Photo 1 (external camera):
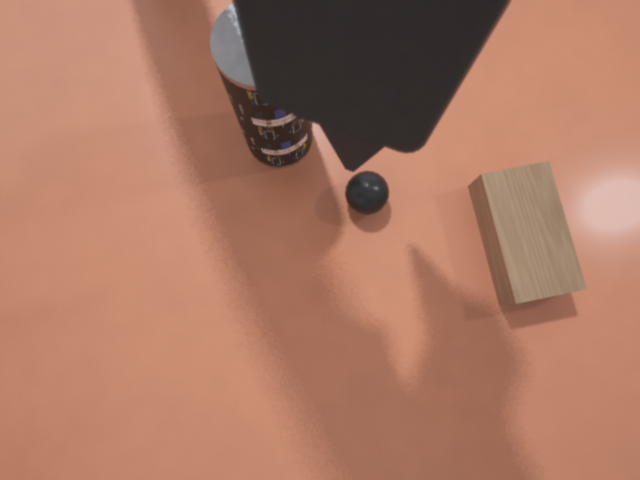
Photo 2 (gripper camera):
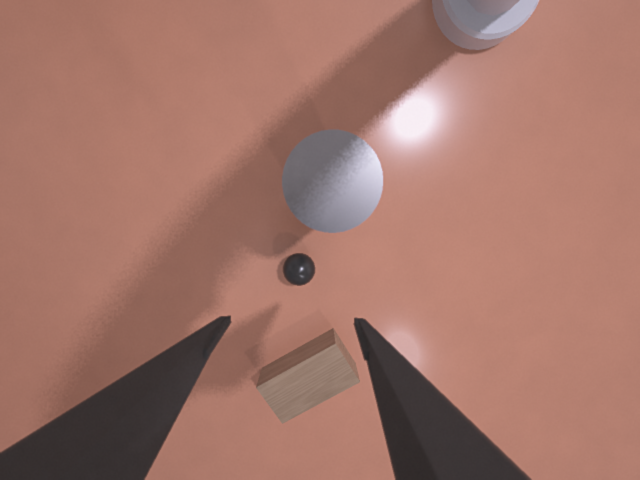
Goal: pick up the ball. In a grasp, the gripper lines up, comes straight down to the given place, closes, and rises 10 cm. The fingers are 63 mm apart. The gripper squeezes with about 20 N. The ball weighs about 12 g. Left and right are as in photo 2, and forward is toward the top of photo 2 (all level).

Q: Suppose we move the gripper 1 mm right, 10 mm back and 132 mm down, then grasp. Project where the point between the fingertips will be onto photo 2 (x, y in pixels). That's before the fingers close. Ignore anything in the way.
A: [304, 268]

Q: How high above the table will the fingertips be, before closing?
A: 16 mm

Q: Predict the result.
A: It's held firmly, and lifts cleanly.

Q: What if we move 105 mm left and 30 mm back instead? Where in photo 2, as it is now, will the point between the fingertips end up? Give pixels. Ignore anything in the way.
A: [94, 375]

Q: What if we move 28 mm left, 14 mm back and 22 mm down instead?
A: [250, 324]

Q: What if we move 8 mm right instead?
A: [308, 319]

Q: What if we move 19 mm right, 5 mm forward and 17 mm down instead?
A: [327, 296]

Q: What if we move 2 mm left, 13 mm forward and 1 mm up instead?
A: [288, 296]

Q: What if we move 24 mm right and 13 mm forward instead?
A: [339, 295]

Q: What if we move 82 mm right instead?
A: [450, 318]
